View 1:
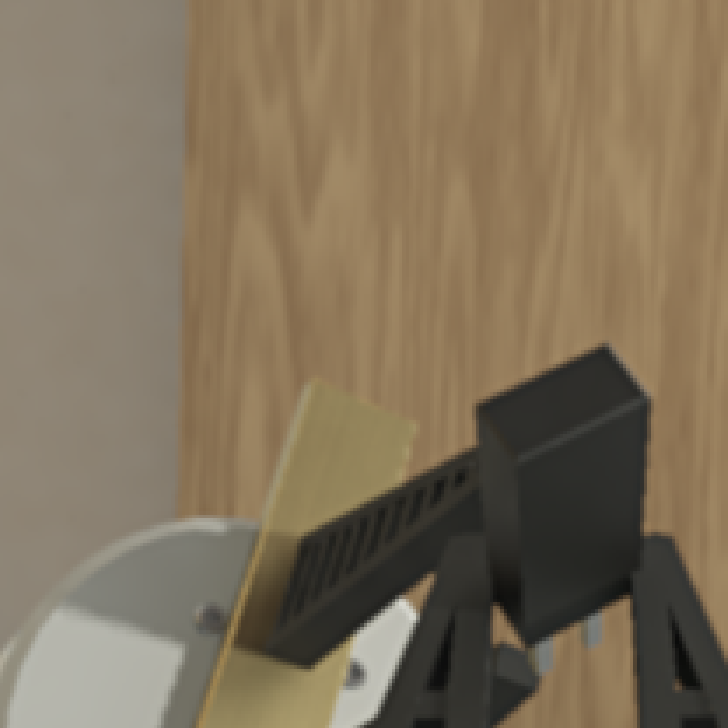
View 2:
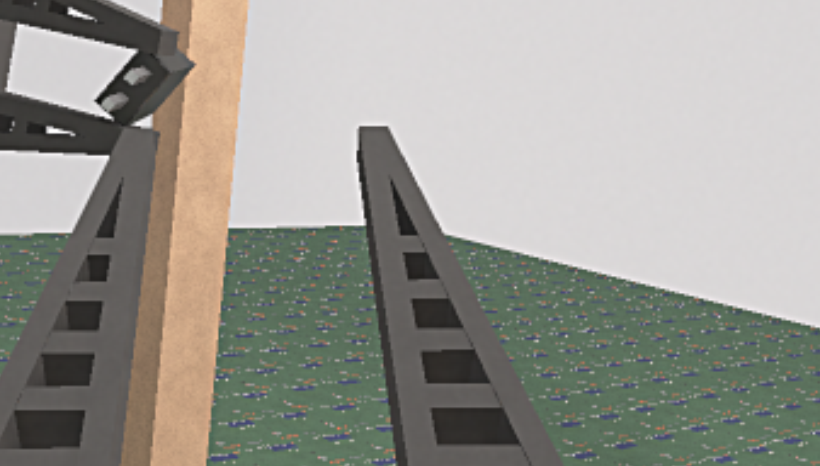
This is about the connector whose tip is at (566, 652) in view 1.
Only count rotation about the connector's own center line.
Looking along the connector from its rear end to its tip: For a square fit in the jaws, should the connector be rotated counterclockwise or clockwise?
clockwise

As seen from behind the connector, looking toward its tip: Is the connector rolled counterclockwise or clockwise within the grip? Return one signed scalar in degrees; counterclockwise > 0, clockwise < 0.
30

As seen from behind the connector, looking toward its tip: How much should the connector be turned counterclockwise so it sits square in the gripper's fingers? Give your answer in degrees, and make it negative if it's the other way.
-30

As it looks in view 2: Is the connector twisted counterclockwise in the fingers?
no
